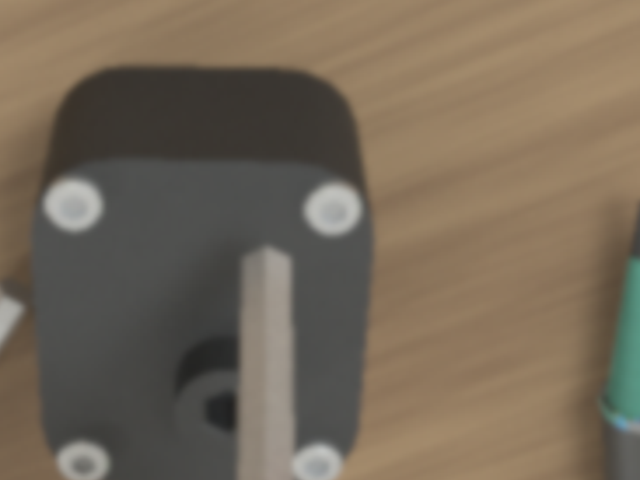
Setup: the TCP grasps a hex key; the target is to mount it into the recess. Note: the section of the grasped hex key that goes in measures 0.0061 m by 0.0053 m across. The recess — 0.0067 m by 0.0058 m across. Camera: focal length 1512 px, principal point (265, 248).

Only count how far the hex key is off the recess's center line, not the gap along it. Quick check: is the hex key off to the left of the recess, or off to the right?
It's off to the right.
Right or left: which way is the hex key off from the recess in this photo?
It's off to the right.
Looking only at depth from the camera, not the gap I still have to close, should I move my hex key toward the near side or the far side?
Toward the far side.
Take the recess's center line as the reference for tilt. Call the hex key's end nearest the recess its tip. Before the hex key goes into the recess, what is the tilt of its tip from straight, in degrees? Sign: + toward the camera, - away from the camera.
+4°
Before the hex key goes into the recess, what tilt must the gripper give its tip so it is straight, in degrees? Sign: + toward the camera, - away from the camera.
-4°
